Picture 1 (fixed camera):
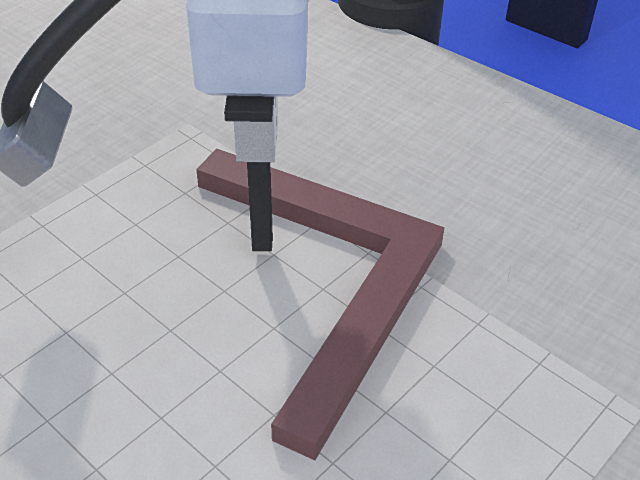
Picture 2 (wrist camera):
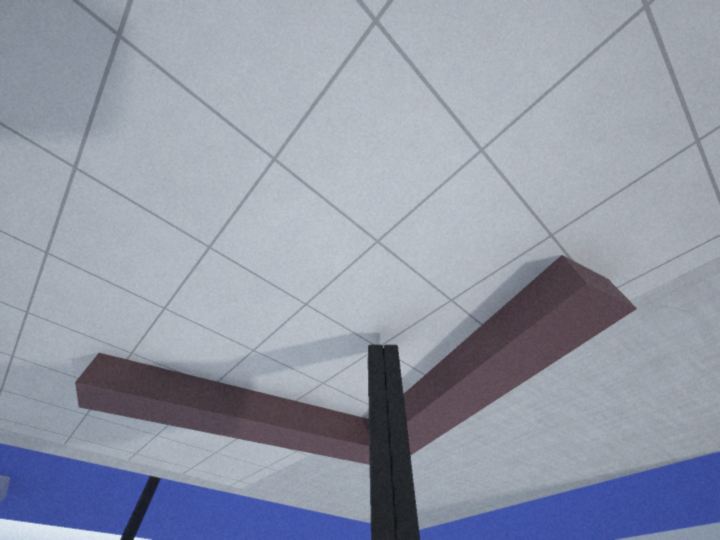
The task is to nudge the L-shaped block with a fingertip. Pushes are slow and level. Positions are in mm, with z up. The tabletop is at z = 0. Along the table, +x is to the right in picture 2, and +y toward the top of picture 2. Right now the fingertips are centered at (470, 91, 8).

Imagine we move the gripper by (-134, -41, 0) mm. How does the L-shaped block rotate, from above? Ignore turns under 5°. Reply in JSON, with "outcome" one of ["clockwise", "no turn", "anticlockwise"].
{"outcome": "anticlockwise"}

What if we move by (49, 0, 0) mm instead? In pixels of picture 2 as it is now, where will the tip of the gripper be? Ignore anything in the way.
(500, 353)

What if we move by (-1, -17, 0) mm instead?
(377, 375)

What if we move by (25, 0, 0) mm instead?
(442, 353)

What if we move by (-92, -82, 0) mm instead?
(219, 437)

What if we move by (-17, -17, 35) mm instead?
(337, 461)
